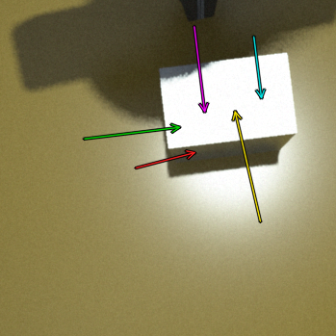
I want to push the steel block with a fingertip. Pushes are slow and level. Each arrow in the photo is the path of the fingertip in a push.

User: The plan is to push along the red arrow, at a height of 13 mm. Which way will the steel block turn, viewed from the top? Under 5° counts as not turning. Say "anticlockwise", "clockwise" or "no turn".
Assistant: anticlockwise
